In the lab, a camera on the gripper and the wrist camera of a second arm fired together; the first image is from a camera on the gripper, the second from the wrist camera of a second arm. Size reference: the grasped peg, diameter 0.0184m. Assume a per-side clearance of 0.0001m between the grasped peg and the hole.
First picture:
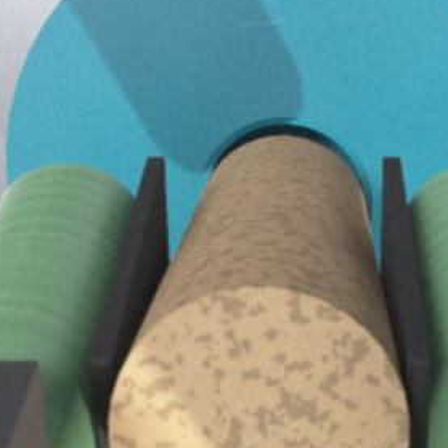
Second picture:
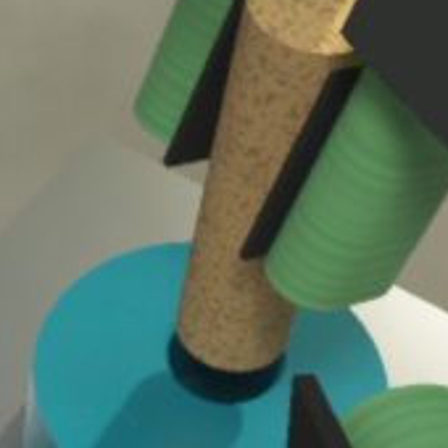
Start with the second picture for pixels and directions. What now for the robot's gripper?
It's lined up and straight, so slide it straight in.
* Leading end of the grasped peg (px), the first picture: (282, 218)
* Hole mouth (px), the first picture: (284, 204)
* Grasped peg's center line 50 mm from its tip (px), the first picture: (268, 349)
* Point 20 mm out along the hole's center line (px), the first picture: (280, 241)
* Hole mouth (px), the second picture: (224, 354)
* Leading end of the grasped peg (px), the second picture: (232, 325)
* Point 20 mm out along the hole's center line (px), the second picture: (244, 277)
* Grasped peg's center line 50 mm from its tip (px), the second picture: (291, 101)
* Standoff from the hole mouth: 8 mm
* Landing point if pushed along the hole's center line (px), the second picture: (224, 354)
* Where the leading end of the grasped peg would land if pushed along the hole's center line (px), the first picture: (284, 205)
